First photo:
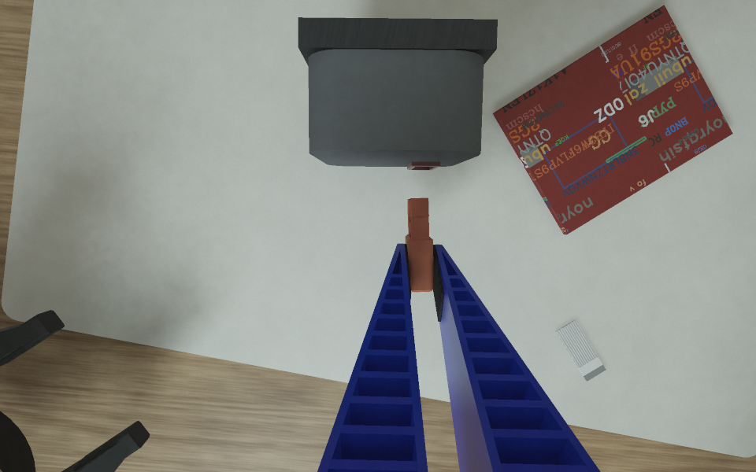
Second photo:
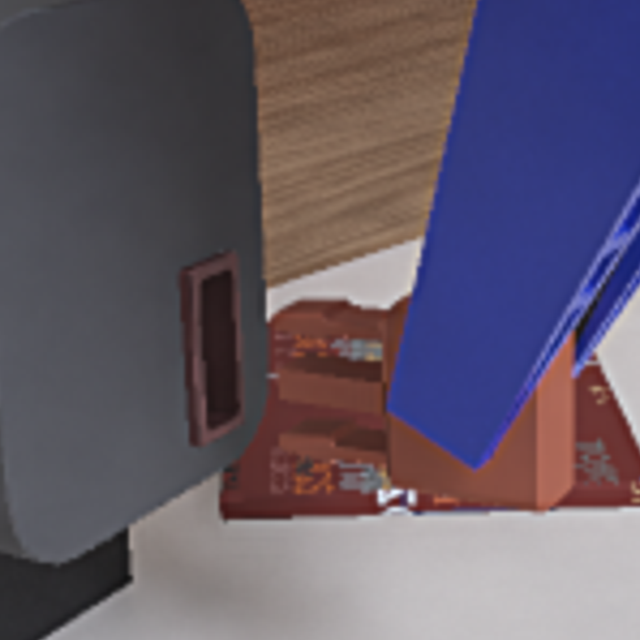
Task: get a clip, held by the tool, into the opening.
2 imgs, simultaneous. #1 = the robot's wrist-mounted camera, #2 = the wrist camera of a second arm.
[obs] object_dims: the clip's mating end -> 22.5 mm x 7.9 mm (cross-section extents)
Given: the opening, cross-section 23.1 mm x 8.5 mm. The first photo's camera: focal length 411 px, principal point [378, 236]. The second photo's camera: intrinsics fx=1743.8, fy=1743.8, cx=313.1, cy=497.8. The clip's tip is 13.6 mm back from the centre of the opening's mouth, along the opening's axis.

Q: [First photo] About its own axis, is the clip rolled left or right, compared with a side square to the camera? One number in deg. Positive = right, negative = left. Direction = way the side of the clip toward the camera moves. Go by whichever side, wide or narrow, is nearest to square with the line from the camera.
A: +5

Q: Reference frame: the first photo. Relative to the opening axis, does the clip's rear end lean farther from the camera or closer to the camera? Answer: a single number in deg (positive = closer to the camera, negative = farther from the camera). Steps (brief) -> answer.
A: If it were straight, the clip would be seen about 90° from end-on
It's seen about 89° from end-on
Its rear end leans 90 - 89 = 1° closer to the camera, so its leading end points farther from the camera
=> +1

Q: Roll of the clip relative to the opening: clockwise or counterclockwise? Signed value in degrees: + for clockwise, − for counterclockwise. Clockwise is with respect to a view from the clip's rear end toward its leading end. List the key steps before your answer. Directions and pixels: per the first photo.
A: Across its leading end, its midline runs from [408, 198] to [426, 198]
Matched to the opening, that would run from [408, 198] to [426, 198]
So it's rolled about 0°
=> 0

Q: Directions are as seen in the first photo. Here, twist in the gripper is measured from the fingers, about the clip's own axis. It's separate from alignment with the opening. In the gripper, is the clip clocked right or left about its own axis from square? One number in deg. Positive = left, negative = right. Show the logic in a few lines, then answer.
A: Across its leading end, its midline runs from [408, 198] to [426, 198]
Square in the fingers, that would run from [408, 198] to [426, 198]
So it's rolled about 0°
=> 0

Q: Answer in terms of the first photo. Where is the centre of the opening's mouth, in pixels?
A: [422, 168]

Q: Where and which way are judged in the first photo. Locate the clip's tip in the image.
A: [417, 198]

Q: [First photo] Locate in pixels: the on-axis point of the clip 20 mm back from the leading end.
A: [418, 241]

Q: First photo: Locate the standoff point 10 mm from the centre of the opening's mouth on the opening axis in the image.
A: [422, 190]

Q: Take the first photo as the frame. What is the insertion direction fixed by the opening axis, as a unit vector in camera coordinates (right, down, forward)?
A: [0.01, -1.00, -0.10]

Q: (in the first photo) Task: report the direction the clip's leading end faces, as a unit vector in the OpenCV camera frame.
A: [-0.03, -1.00, -0.08]

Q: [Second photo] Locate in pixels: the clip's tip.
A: [290, 374]

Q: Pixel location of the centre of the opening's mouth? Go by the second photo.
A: [219, 350]

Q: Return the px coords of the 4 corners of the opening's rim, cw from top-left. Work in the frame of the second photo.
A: [198, 281], [232, 266], [240, 415], [207, 434]

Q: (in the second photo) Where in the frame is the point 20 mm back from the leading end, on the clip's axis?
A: [417, 392]

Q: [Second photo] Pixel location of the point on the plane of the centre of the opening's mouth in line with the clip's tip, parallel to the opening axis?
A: [211, 360]

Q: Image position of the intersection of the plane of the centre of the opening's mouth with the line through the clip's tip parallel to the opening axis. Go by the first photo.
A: [417, 168]

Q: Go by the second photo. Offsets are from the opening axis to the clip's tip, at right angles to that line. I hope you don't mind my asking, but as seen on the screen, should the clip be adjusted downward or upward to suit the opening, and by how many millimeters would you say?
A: Upward, 1.6 mm

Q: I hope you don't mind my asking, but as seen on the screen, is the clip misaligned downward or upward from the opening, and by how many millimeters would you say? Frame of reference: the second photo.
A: Downward, 1.6 mm
